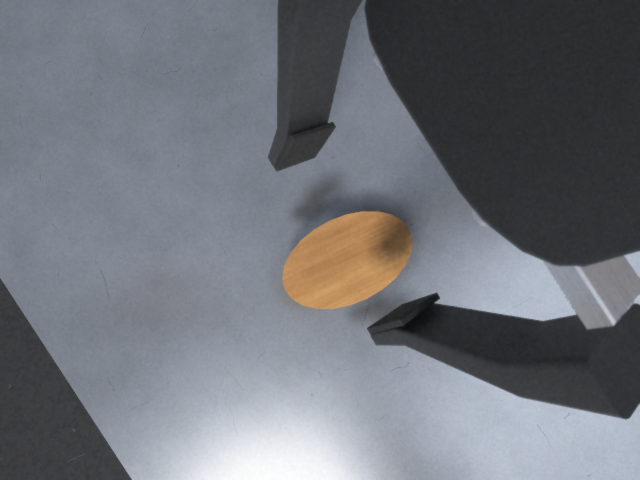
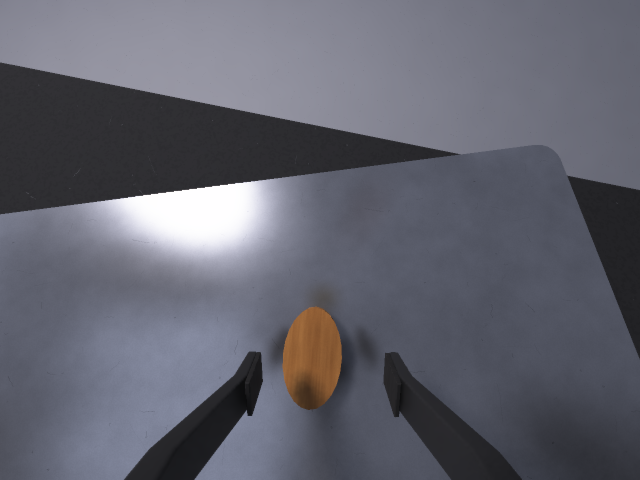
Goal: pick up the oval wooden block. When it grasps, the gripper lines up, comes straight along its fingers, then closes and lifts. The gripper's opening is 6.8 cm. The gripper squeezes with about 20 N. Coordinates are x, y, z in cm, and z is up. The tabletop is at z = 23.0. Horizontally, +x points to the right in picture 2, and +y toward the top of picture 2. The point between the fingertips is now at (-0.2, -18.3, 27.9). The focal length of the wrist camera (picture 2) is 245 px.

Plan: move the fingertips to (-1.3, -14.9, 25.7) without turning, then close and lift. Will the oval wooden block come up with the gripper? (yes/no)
no

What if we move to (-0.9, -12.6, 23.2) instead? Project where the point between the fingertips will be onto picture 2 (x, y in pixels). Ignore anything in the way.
(313, 272)

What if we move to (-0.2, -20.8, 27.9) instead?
(323, 416)

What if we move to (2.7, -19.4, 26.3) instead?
(370, 378)
